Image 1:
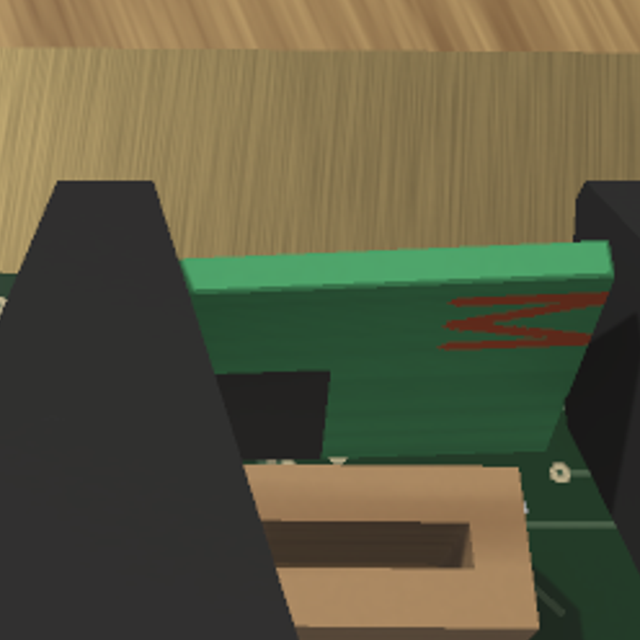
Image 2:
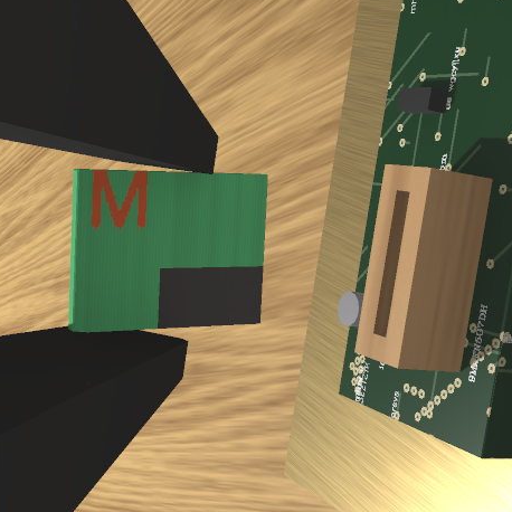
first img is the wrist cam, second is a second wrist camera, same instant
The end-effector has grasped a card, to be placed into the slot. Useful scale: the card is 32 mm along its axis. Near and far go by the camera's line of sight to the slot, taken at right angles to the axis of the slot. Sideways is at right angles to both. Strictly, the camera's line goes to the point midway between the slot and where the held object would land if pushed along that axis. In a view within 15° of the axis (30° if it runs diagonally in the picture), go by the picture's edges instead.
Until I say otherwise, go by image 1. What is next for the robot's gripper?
Swing the card's tail end 5° to the right and 4° away from the viewer, pivoting on its leading end. Then push it straight in.
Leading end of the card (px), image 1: [359, 442]
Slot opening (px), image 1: [306, 544]
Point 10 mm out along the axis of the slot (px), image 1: [326, 508]
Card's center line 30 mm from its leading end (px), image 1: [385, 280]
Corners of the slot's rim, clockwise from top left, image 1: [140, 519], [469, 522], [474, 569], [142, 566]
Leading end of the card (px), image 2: [261, 249]
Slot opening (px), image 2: [391, 263]
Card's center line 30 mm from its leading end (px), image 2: [85, 250]
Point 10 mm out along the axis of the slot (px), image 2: [344, 257]
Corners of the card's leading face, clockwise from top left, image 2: [262, 174], [268, 174], [260, 323], [254, 321]
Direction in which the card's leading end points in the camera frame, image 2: [0.90, 0.00, 0.44]
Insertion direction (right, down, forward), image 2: [0.89, 0.11, 0.45]
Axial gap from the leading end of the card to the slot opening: 27 mm
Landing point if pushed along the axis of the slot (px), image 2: [391, 264]
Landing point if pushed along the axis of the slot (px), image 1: [304, 546]

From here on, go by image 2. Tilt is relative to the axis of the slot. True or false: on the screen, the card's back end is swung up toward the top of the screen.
False
